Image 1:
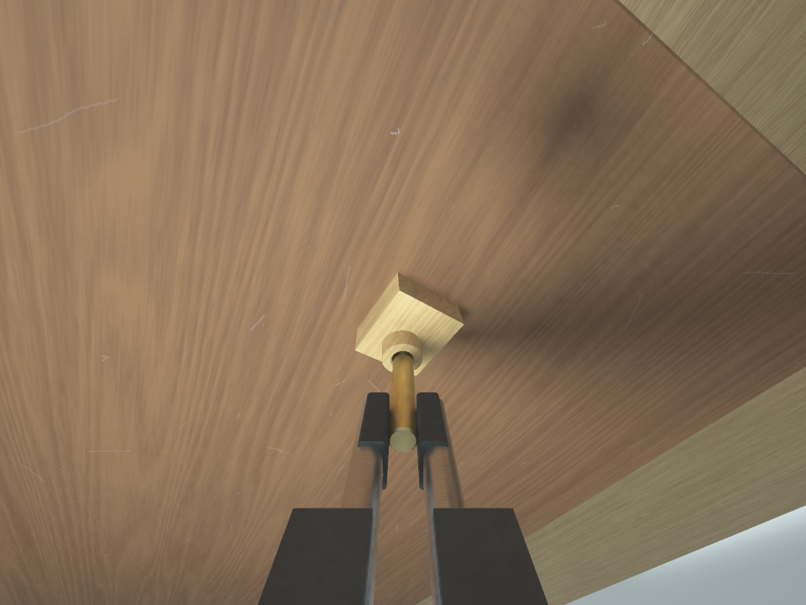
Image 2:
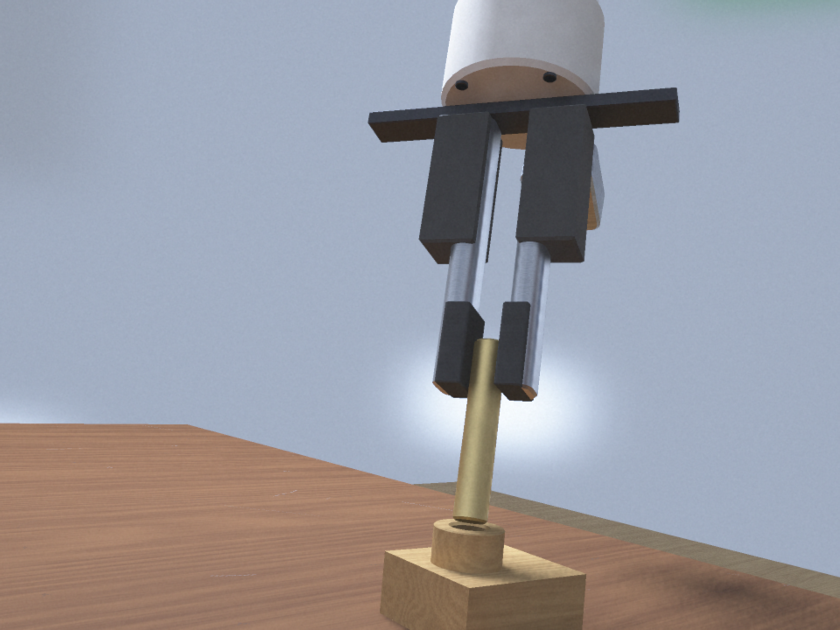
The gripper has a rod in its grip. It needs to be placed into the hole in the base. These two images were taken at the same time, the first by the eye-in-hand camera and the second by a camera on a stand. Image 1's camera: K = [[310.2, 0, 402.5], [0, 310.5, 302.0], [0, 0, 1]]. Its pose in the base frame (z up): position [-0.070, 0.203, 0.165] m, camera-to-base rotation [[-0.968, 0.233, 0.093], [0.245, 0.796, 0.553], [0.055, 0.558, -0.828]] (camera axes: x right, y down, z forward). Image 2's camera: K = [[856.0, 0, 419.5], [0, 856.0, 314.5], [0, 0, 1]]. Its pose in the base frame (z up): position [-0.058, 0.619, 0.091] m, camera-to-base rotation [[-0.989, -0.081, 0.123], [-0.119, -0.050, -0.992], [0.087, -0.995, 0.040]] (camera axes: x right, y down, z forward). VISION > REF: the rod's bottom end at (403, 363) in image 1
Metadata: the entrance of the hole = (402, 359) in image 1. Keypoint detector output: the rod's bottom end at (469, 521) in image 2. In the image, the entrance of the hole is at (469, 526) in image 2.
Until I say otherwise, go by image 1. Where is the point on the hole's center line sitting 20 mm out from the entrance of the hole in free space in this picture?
(404, 386)
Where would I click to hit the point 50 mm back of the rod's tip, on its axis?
(403, 418)
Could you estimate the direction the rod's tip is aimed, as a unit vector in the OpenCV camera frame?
[0.00, -0.29, 0.96]
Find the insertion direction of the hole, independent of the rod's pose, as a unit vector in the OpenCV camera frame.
[-0.06, -0.56, 0.83]
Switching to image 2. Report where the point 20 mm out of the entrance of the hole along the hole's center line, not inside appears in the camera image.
(474, 466)
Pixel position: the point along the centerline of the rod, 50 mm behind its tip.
(486, 378)
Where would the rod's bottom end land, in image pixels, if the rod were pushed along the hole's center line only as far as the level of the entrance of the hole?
(469, 526)
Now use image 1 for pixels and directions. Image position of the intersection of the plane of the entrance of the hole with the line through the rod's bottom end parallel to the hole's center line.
(402, 360)
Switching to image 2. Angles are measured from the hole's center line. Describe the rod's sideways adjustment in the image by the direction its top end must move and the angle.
Left, 2°
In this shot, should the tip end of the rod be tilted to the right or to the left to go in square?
It should be tilted to the right.
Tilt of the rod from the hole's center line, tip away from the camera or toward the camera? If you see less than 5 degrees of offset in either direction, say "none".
toward
